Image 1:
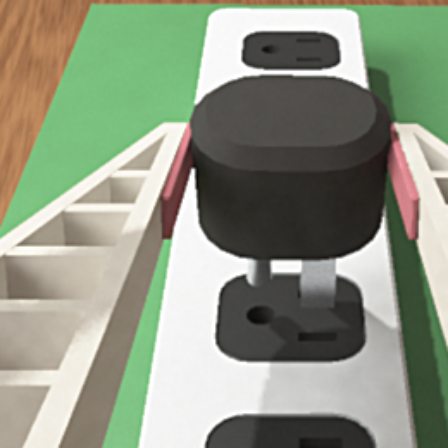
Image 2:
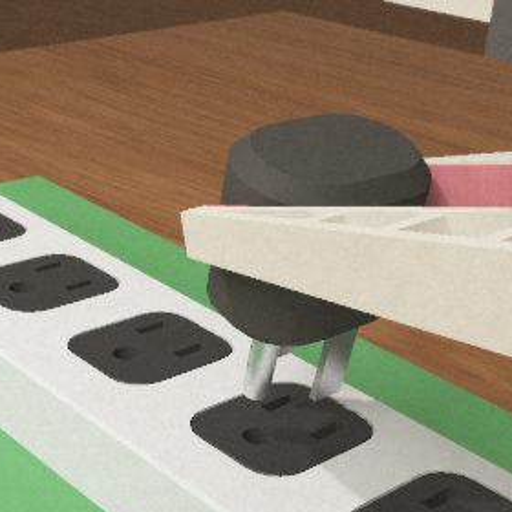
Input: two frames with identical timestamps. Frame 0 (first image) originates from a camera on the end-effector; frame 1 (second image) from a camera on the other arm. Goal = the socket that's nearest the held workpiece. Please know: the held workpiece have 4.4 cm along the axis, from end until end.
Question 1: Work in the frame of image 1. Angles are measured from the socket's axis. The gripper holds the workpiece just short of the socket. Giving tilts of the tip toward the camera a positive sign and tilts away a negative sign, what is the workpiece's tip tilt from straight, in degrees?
-12°
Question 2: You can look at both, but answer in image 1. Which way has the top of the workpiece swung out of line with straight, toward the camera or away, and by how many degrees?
Toward the camera, 12°
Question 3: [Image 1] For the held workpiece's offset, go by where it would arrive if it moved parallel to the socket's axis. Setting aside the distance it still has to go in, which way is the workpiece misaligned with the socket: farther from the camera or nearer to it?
Farther
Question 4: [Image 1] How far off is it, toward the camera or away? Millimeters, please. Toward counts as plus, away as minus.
-1 mm
